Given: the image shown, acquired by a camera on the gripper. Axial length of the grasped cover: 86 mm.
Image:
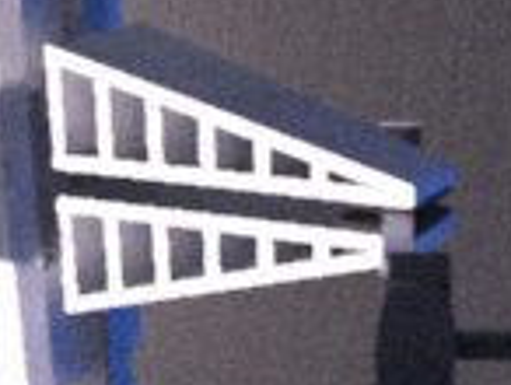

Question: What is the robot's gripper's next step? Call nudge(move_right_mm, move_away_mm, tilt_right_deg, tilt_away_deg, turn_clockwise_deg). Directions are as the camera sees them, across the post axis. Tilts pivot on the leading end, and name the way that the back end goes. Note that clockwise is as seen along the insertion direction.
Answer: nudge(-3.6, 0.7, 1, 0, -1)

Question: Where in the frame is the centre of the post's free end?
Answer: (396, 267)

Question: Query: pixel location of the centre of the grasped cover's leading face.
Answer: (419, 272)

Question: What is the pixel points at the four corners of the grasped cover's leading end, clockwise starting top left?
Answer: (388, 250), (451, 252), (449, 294), (388, 292)

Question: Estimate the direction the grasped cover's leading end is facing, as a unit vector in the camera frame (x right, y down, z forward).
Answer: [0.03, -0.37, 0.93]

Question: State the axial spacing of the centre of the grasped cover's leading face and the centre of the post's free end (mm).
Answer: 4.3 mm

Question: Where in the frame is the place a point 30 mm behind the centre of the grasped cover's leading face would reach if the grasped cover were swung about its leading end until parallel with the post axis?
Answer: (421, 349)

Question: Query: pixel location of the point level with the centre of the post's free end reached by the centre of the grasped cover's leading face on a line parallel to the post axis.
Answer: (419, 263)
